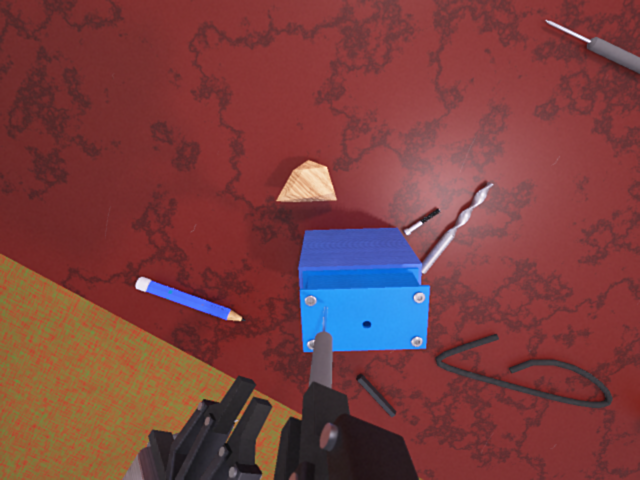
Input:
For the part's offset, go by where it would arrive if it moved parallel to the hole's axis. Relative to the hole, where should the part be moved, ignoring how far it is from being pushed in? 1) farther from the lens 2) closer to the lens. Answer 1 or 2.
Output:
1

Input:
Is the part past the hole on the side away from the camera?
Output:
No

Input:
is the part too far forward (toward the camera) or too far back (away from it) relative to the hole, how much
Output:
too far forward, 15 mm

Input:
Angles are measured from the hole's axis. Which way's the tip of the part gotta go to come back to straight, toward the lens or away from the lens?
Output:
Toward

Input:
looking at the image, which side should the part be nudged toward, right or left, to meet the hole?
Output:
right

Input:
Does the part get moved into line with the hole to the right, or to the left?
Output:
right
